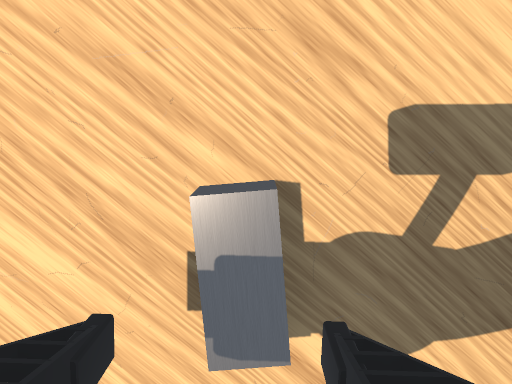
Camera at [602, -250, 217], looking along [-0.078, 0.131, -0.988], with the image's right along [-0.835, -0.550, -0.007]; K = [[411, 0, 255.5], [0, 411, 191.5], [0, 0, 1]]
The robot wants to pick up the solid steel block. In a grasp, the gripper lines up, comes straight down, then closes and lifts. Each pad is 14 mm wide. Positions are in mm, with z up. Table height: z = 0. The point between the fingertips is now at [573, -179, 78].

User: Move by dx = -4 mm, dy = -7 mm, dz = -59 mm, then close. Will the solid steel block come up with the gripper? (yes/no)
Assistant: yes
